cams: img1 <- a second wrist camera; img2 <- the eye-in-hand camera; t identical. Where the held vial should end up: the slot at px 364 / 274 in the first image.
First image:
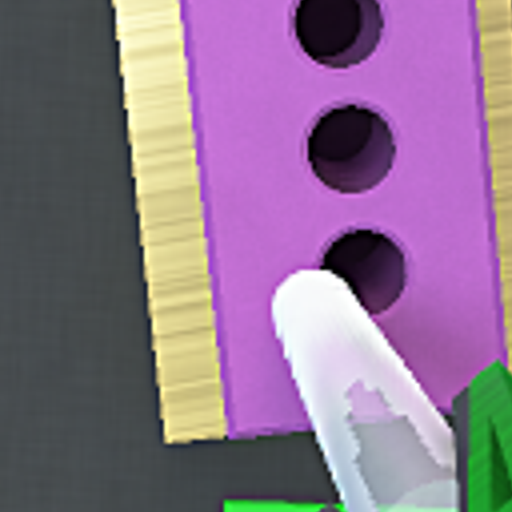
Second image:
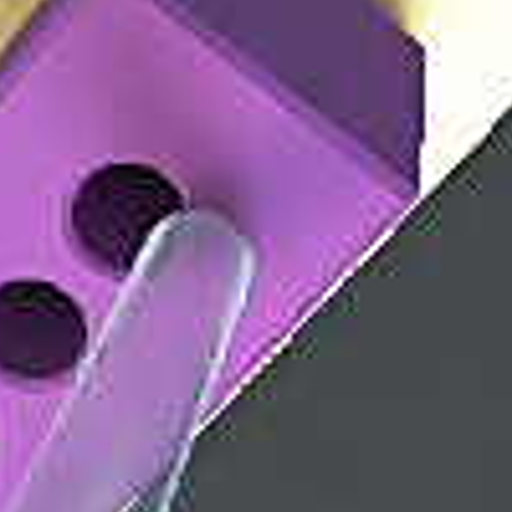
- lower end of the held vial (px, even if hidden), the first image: [312, 310]
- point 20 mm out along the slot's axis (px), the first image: [373, 299]
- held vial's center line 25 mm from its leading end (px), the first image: [331, 344]
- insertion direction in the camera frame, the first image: [-0.10, -0.12, 0.99]
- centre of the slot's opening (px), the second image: [127, 220]
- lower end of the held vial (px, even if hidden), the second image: [199, 259]
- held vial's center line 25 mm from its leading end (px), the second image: [159, 350]
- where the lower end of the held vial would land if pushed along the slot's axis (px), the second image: [203, 242]
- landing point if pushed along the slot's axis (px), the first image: [311, 303]
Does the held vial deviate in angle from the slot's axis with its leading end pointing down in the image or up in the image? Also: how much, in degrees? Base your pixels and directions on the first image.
1° down
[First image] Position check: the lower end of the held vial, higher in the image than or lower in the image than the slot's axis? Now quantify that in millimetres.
4.2 mm lower
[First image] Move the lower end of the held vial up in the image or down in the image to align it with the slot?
up
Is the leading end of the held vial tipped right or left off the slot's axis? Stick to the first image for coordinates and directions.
left
